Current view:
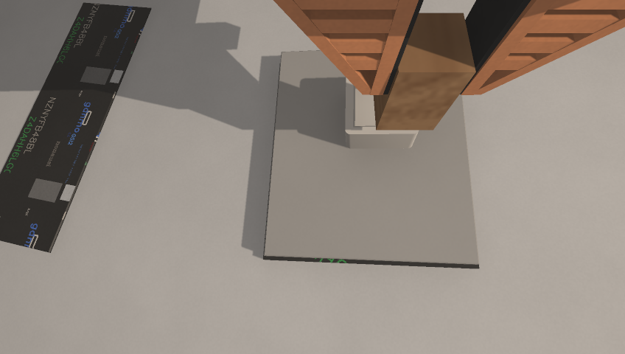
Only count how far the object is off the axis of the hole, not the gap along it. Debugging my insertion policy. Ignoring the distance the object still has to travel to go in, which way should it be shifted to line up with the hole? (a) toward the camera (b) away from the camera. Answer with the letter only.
b

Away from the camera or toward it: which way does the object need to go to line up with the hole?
away

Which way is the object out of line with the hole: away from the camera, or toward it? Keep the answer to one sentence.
It is out of line toward the camera.

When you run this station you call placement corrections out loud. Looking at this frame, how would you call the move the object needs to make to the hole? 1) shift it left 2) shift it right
1

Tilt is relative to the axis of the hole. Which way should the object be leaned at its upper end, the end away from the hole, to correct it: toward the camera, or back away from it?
Toward the camera

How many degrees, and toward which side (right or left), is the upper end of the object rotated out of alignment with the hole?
6° to the right

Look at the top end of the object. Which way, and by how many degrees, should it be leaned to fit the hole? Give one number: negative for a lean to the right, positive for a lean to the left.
+6°

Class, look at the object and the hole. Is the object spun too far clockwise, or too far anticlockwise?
anticlockwise
